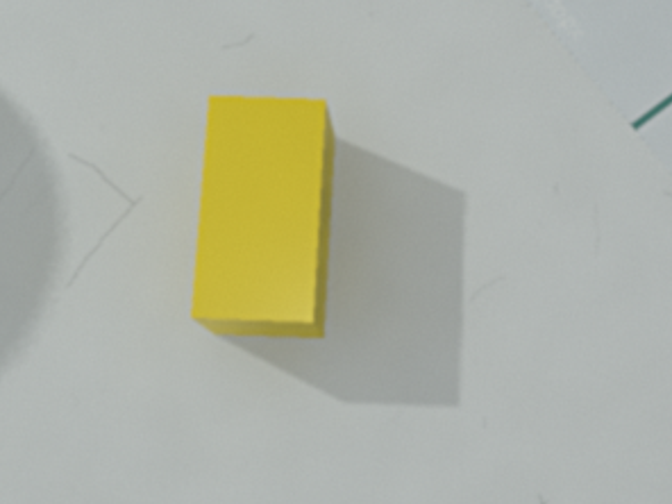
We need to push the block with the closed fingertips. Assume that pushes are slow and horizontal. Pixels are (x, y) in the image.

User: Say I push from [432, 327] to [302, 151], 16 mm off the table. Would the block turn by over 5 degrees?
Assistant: Yes
